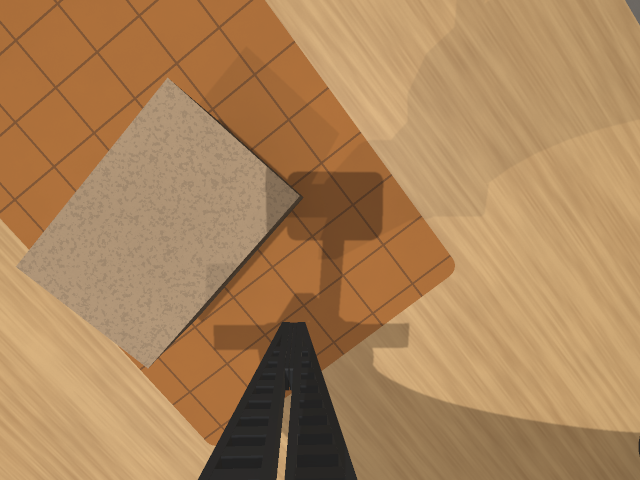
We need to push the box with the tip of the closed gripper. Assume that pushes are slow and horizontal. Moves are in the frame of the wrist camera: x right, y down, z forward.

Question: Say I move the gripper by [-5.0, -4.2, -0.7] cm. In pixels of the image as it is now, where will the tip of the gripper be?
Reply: [194, 253]

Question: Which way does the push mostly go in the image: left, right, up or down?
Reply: left

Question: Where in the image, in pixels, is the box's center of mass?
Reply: [187, 225]

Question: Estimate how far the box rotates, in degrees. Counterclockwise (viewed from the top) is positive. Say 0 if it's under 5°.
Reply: 0

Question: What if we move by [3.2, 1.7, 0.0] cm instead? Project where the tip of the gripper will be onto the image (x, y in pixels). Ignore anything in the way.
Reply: [353, 362]

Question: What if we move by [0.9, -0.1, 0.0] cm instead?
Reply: [311, 329]
